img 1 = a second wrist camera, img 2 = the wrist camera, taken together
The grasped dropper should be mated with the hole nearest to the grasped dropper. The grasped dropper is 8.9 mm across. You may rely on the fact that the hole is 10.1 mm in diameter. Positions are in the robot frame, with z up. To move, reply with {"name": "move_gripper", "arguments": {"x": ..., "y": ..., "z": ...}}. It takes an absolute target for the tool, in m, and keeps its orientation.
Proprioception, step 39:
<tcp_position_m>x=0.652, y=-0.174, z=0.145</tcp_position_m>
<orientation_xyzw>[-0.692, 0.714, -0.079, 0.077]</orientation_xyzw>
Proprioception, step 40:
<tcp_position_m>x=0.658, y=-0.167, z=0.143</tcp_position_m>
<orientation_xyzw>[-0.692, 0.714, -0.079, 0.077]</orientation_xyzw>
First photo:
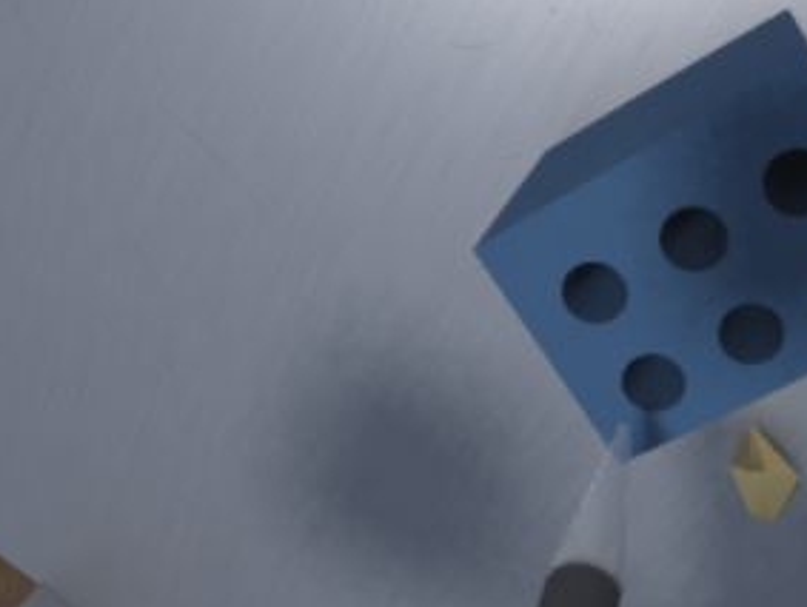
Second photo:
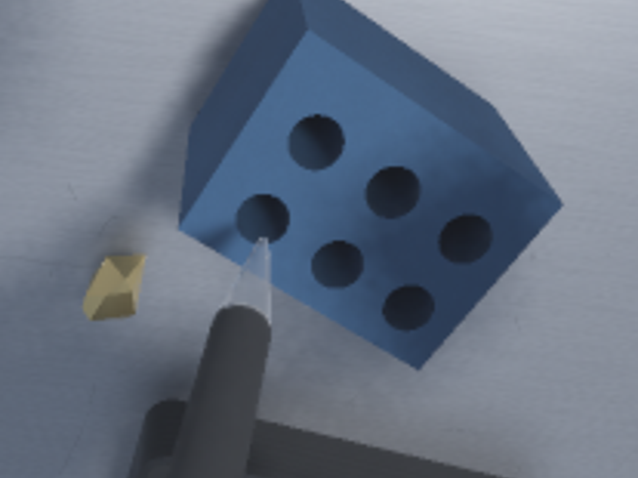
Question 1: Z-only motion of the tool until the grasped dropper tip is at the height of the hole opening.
{"name": "move_gripper", "arguments": {"x": 0.658, "y": -0.167, "z": 0.127}}
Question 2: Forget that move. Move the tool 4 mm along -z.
{"name": "move_gripper", "arguments": {"x": 0.658, "y": -0.167, "z": 0.139}}
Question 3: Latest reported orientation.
[-0.692, 0.714, -0.079, 0.077]
